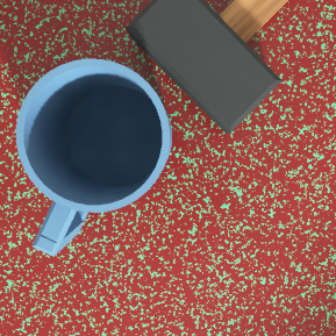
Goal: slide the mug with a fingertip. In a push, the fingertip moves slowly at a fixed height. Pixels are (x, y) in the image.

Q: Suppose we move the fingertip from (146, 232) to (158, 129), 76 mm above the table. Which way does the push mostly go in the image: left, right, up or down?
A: up

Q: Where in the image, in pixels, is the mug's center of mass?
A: (103, 147)

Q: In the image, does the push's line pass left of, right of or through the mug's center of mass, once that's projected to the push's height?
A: Right of it

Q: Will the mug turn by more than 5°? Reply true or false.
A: true
